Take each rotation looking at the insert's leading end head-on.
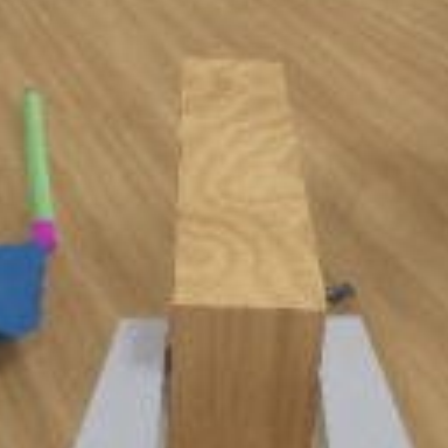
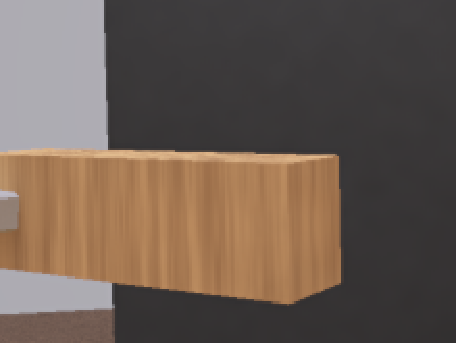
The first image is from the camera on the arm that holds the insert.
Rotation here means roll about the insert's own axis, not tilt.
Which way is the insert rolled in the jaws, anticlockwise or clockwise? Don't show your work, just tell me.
Anticlockwise
